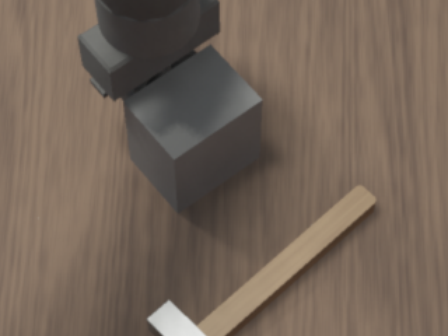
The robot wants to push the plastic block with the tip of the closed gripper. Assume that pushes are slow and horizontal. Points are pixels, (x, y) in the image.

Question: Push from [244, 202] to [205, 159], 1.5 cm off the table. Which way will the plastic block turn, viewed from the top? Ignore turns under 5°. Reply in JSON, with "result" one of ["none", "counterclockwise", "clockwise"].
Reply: {"result": "none"}
